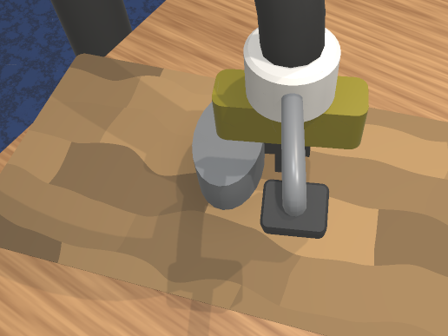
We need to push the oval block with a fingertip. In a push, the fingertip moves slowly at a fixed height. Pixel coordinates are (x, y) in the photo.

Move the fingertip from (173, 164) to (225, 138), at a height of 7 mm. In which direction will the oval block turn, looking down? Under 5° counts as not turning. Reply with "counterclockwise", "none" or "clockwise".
clockwise

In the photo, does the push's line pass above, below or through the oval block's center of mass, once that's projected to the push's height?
Above it

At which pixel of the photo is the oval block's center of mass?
(230, 149)

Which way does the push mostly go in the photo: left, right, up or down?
right
